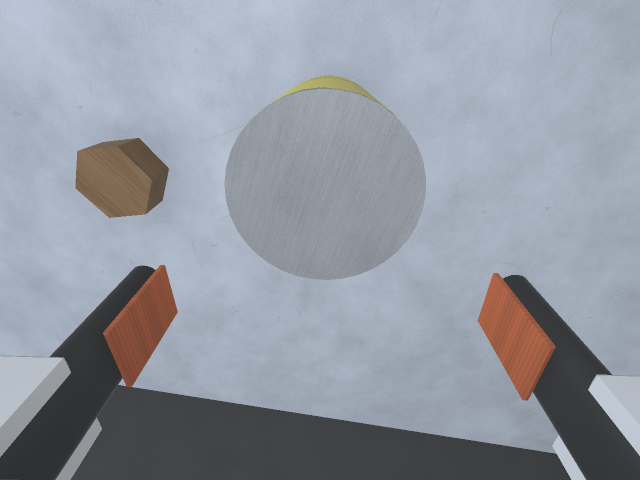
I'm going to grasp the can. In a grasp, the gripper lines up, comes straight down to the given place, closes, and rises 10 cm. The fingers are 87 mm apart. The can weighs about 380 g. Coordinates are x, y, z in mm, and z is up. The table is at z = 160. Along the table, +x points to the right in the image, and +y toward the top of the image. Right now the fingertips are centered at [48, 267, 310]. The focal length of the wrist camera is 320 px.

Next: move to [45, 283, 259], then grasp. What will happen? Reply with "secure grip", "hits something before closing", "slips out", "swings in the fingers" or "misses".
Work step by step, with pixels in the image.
Open fingertips: [212, 175] and [432, 179]
Their height above the table: 99 mm
Way in: clear.
The fingers overlap it by 11 mm from their tips.
Width at the pads: 73 mm
Once gripped, the pads press on it head-on.
Weight: about 380 g
Center of mass: [326, 159], 4 mm horizontally from the middle of where it's gripped
The pads can hold that.
Answer: secure grip

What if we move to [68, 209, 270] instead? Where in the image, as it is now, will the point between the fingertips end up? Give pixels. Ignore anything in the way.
[369, 336]

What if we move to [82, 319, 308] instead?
[497, 86]

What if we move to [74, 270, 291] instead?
[407, 247]

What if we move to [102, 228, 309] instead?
[486, 385]

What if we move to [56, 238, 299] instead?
[349, 337]

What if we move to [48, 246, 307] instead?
[326, 336]

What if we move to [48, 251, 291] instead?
[326, 295]
